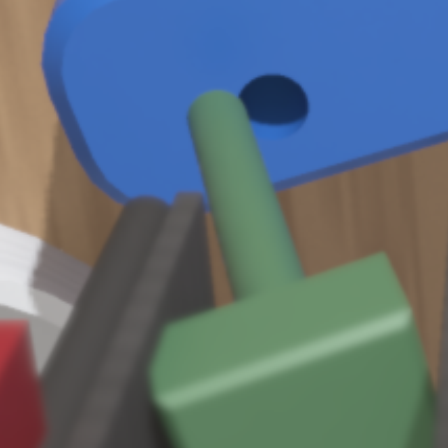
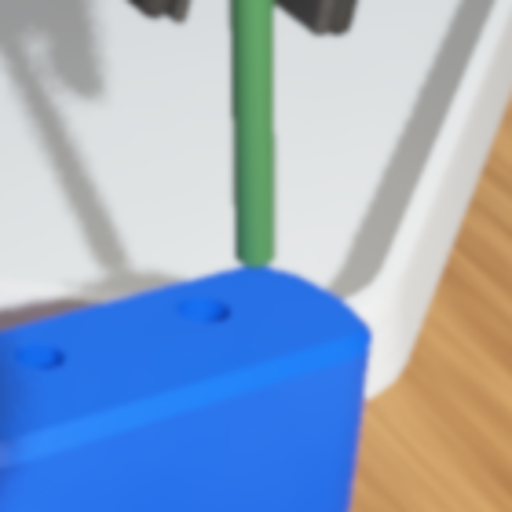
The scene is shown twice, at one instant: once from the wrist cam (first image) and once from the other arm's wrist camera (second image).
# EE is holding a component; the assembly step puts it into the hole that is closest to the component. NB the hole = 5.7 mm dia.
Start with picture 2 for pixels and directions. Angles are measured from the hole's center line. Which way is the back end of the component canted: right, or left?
It's canted left.
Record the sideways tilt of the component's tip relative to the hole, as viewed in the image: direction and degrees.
Right, 6°
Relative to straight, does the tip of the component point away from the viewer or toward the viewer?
away
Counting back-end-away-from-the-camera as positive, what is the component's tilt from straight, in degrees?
-4 degrees
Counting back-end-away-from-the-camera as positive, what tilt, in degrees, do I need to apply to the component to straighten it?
4 degrees
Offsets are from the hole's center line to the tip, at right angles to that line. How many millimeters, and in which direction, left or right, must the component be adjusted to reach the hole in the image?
5 mm, left
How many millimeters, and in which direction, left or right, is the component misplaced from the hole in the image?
5 mm, right
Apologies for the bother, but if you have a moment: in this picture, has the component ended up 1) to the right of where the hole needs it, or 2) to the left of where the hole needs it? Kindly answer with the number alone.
1
